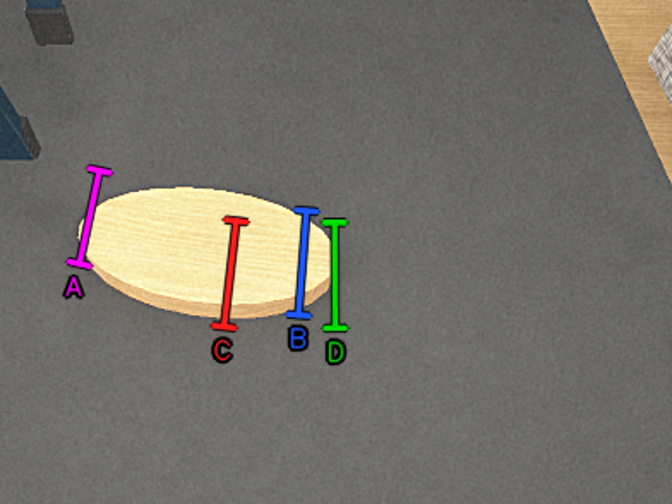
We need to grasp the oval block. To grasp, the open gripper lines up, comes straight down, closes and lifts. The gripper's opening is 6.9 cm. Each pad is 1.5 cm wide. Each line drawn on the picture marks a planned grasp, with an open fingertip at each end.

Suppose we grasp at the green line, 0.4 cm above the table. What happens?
A finger catches its edge, and pushes it aside.
